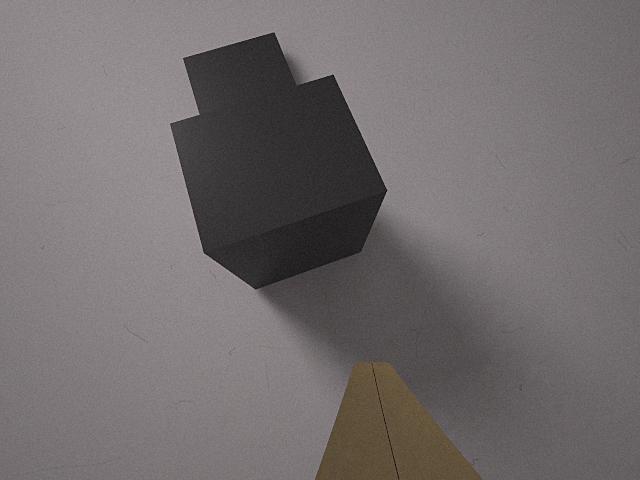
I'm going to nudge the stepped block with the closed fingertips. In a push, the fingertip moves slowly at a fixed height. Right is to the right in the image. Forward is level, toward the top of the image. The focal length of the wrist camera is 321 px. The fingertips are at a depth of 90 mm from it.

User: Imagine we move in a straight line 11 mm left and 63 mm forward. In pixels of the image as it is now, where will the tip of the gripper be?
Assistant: [328, 167]

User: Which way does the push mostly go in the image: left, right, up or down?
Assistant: up

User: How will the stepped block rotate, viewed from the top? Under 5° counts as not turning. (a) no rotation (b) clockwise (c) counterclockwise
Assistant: c
